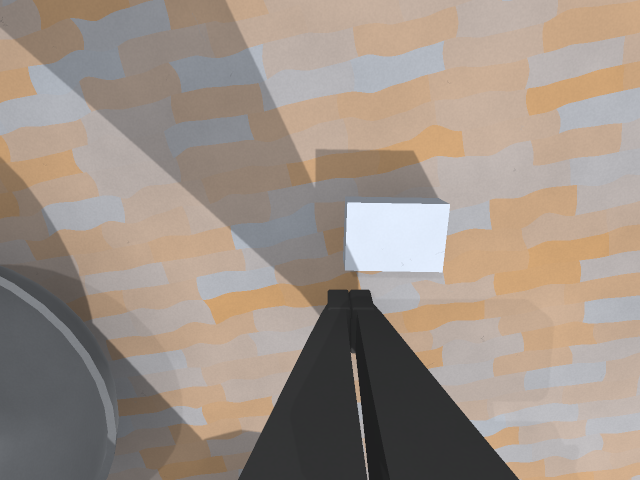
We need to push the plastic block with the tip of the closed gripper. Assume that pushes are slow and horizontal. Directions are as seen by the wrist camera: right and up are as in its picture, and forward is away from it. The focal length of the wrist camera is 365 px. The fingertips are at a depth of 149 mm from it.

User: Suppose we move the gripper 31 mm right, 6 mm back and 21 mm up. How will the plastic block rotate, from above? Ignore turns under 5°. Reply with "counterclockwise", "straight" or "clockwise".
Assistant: counterclockwise

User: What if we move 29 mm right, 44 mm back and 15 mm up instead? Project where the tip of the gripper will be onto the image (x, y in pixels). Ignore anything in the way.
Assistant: (460, 288)

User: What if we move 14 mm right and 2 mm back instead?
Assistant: (384, 311)

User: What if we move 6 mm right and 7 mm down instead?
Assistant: (363, 329)
